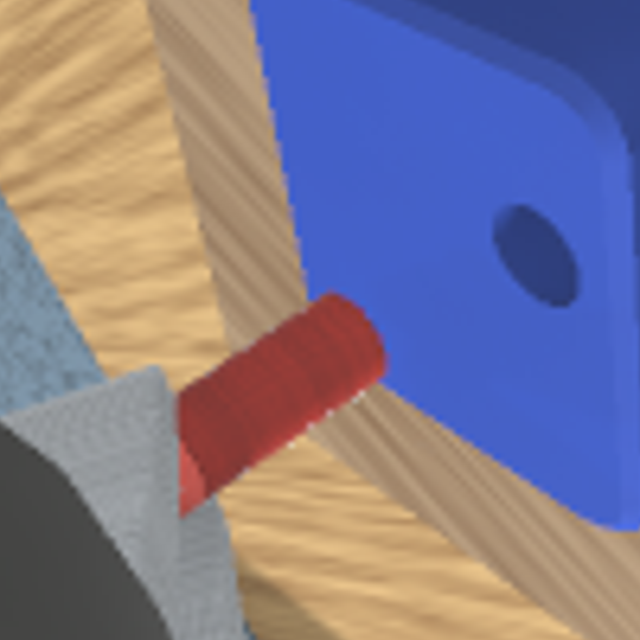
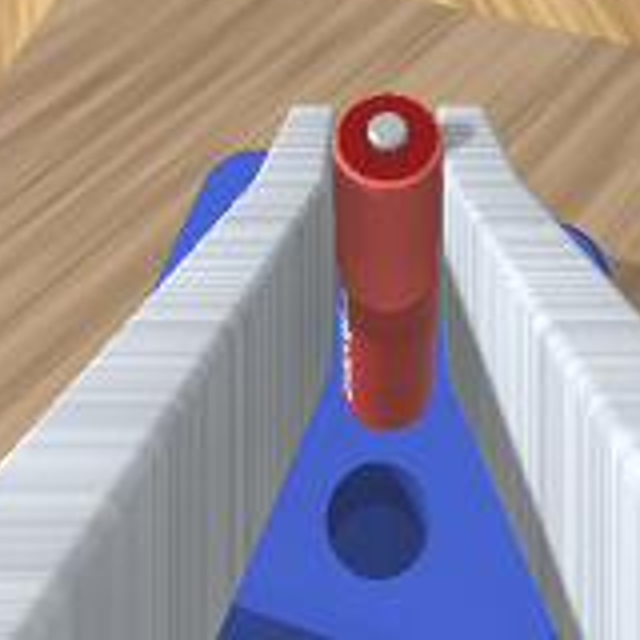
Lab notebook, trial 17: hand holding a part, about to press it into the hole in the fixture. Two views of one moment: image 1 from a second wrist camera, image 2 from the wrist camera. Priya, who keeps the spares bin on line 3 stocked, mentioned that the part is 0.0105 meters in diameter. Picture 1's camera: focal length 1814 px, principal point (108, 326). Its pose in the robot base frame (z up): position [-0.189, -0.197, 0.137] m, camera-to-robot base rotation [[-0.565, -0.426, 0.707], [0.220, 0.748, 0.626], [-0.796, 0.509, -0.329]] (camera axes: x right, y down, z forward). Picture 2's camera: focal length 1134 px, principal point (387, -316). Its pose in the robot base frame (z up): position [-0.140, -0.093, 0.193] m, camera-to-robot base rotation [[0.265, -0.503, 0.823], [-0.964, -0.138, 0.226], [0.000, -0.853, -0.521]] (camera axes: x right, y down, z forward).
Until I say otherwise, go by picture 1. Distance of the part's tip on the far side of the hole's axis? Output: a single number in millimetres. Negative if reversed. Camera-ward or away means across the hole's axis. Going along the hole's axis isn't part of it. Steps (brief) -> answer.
Picture 1: tip at (355, 334), hole at (535, 255)
Picture 2: tip at (387, 383), hole at (378, 518)
Let g be the gap along the axis, d the offset away from picture 1's camera, and s the offset downward in picture 1
s ≈ -3.8 mm
In picture 1 it looks 19.2 mm out along the axis: 0.85 g + 0.52 d + 0.01 s = 19.2
In picture 2 it looks 12.5 mm out along the axis: 0.38 g + 0.8 d - 0.47 s = 12.5
Solving: g = 20.4 mm, d = 3.7 mm
Final answer: 3.7
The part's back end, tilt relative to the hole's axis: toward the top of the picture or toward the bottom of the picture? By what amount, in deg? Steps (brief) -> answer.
Tip at (355, 334)
20 mm back along its center line: (202, 438)
If it were straight, that would be at (202, 438)
The difference has a component of 0.0 px toward the bottom of the picture
At about 10.2 px/mm, that's 0.0 / 10.2 = 0.0 mm
Its back end leans asin(0.0 / 20) = 0° that way
Final answer: 0°
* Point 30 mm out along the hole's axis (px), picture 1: (315, 407)
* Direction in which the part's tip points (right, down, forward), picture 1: [0.80, -0.51, 0.33]
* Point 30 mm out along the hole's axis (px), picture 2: (376, 386)
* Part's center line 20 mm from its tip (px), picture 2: (387, 282)
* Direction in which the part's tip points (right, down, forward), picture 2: [0.00, 0.85, 0.52]
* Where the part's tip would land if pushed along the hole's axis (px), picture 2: (387, 469)
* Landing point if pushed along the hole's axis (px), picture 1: (498, 237)
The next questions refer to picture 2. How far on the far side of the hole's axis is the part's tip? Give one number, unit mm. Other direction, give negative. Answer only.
5.3
